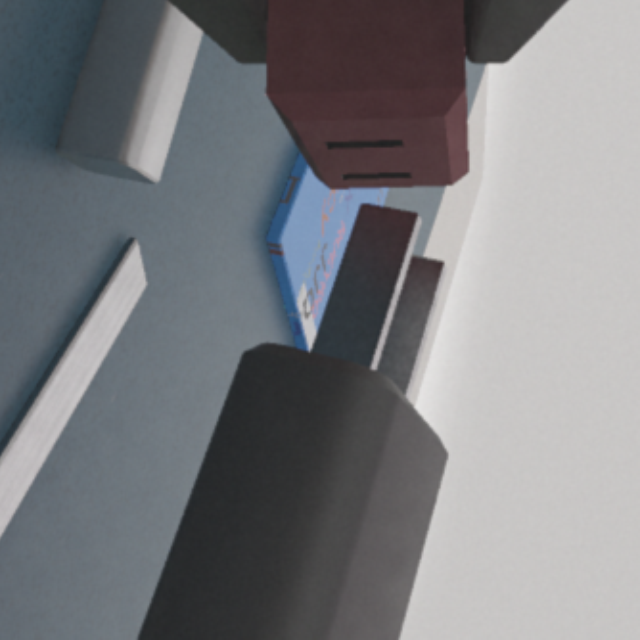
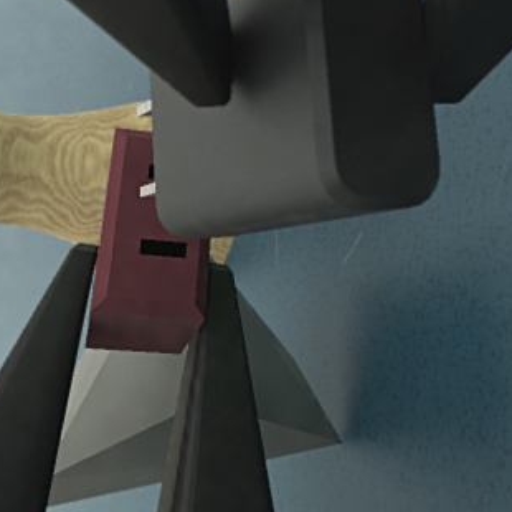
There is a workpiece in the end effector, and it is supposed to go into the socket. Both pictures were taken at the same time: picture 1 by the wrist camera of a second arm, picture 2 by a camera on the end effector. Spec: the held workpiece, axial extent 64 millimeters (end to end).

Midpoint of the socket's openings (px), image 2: [167, 210]
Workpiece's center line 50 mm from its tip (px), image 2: [313, 91]
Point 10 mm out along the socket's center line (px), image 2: [174, 191]
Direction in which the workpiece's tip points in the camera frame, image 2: [-0.53, 0.21, 0.82]
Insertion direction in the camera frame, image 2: [-0.27, 0.42, 0.87]
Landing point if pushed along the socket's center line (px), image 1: [405, 177]
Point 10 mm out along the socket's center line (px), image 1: [371, 260]
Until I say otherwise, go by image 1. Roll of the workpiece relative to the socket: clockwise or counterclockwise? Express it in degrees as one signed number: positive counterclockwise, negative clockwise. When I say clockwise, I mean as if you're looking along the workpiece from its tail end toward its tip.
+12
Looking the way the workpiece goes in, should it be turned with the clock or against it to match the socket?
With it
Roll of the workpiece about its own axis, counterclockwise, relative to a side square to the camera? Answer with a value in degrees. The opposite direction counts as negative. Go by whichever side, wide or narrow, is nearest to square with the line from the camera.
+20
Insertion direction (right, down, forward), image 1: [-0.02, -0.94, 0.34]
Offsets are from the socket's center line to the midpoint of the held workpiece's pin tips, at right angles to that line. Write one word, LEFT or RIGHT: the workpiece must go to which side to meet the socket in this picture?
LEFT
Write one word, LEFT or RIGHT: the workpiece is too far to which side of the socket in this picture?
RIGHT
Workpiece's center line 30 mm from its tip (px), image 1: [313, 529]
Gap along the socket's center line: 6 mm
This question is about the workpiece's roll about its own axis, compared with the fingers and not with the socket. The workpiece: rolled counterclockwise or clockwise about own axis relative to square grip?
Counterclockwise
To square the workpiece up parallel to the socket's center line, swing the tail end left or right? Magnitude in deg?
Right, 18 degrees
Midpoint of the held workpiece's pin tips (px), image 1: [406, 233]
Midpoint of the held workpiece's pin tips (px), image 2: [156, 151]
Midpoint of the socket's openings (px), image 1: [370, 161]
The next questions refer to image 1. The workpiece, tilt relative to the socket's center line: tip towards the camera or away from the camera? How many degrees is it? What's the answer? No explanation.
Away, 9 degrees
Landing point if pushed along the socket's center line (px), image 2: [153, 164]
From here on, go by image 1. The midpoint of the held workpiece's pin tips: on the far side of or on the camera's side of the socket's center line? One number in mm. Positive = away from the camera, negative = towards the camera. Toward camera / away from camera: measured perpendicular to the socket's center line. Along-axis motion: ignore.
+7
